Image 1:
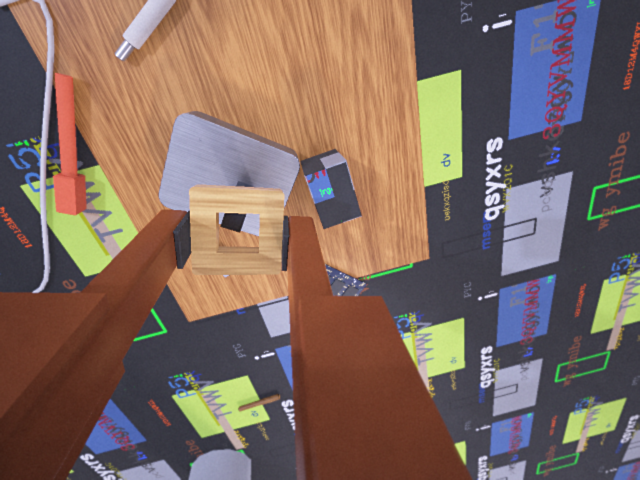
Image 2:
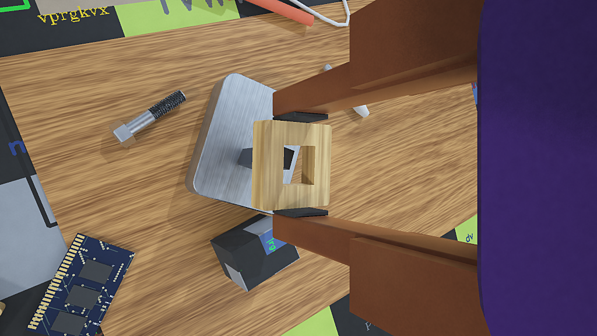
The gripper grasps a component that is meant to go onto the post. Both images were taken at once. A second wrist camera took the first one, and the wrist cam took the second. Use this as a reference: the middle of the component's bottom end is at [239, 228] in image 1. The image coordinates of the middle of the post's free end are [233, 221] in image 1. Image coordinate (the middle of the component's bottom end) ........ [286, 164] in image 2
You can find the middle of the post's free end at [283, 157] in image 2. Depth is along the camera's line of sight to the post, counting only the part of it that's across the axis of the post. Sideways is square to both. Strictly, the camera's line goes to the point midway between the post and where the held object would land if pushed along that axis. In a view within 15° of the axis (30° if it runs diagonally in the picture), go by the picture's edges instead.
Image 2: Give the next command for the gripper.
Swing the component's tail end 4° up in the image and 10° towards the camera, pivoting on its leading end. Roll it 17° clockwise, as seen from its tail end. Move the component 3 mm up in the image. Then guide it straight on.

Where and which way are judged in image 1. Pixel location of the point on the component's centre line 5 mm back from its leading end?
[238, 230]

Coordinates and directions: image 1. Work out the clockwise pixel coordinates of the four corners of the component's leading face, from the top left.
[193, 184], [282, 188], [279, 266], [196, 266]

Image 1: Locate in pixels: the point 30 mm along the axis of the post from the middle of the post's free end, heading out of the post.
[222, 252]

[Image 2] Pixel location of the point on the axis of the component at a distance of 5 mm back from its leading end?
[293, 165]

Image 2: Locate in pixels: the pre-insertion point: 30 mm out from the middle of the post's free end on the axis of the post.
[316, 155]

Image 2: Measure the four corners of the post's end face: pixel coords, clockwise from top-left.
[277, 144], [294, 150], [289, 169], [272, 163]

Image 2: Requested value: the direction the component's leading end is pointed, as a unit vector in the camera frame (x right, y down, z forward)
[-0.63, -0.05, 0.78]

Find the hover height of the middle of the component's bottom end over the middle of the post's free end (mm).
5

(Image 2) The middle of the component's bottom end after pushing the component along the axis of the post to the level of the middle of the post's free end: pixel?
[281, 164]

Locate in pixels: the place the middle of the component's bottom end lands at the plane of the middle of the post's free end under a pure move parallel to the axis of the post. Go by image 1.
[240, 223]
